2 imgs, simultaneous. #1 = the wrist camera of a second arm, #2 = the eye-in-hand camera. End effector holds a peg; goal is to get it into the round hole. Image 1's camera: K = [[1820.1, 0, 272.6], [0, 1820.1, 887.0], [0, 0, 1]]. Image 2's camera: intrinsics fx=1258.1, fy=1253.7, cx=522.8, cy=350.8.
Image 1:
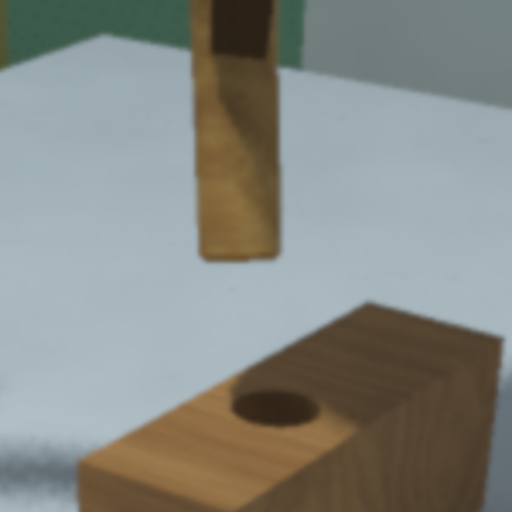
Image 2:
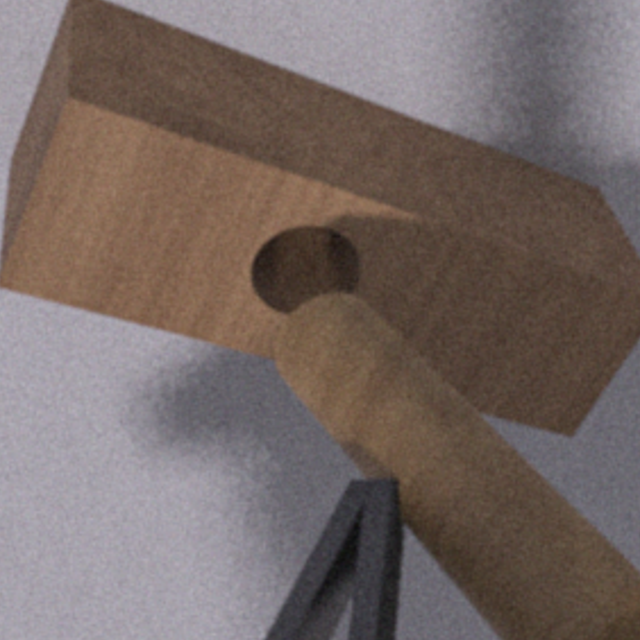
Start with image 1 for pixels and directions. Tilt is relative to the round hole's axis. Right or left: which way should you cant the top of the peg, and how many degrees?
Right, 4 degrees
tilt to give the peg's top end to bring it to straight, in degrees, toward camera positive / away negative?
+18°
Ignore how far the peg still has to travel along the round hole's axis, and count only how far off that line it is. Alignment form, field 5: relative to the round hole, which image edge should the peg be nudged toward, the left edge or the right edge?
Right edge
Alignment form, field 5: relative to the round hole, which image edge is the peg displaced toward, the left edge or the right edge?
Left edge
